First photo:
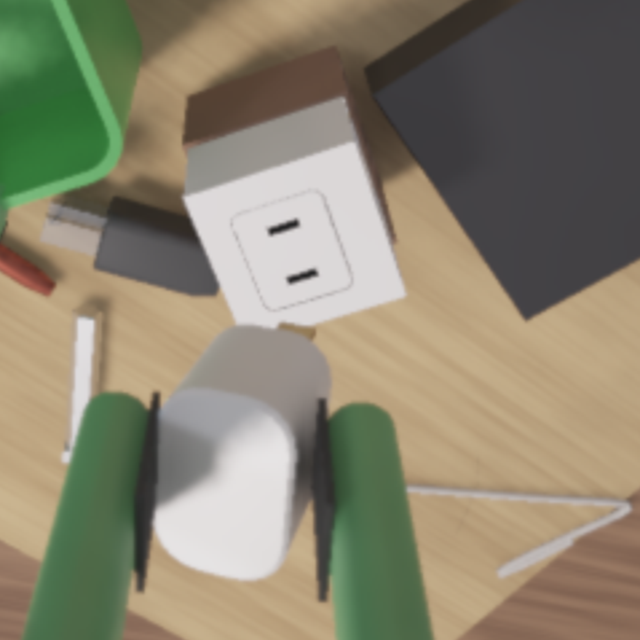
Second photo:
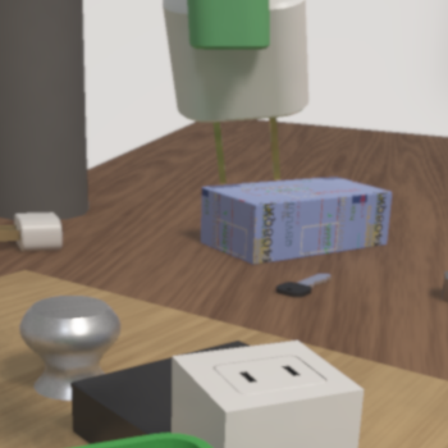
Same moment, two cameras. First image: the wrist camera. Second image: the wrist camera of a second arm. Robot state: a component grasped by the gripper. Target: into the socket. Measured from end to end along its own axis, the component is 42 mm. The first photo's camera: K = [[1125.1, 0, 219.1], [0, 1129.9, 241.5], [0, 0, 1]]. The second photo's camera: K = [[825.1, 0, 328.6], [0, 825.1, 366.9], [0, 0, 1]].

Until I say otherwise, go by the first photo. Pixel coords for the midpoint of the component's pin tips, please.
(295, 361)
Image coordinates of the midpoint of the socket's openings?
(293, 252)
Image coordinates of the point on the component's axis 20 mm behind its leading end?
(263, 415)
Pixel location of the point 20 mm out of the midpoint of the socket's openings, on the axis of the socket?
(297, 301)
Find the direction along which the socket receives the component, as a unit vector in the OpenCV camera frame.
[0.01, -0.48, 0.88]
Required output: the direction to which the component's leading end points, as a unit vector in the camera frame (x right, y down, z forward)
[0.31, -0.32, 0.89]
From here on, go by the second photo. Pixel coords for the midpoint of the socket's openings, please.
(269, 373)
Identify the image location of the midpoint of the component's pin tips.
(249, 176)
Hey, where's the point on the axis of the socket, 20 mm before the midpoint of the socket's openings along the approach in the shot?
(273, 302)
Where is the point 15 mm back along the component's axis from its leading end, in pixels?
(244, 116)
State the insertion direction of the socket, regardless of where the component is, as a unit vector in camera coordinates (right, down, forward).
[-0.08, 0.92, 0.38]
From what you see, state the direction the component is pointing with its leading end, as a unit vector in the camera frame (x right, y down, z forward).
[0.02, 0.76, 0.65]
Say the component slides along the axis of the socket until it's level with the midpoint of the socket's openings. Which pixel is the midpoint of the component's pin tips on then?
(241, 376)
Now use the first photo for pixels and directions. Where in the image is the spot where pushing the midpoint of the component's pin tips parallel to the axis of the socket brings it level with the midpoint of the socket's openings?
(283, 220)
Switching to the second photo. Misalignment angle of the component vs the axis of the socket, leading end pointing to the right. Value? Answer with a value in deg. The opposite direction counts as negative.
6
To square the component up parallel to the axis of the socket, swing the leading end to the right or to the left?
left
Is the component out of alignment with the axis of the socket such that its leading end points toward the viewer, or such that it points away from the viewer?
away
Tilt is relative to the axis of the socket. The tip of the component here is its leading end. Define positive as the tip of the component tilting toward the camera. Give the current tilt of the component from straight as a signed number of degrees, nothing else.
-18
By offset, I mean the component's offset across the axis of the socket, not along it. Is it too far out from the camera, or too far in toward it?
Too far in toward the camera, 3 mm.
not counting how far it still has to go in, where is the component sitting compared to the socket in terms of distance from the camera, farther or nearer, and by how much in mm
nearer, 3 mm
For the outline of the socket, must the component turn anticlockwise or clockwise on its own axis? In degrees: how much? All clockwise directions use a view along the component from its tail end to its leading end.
22° anticlockwise
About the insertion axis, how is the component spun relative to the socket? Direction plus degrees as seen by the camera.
CW 22°
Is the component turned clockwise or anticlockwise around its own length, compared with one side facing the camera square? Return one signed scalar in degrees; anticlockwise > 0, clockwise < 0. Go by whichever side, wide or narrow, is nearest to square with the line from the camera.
1
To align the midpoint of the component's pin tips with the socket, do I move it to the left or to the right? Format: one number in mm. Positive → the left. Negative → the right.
-7
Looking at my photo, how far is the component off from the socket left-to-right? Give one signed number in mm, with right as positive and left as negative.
-7 mm
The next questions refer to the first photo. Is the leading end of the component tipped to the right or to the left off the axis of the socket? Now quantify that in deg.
16° right
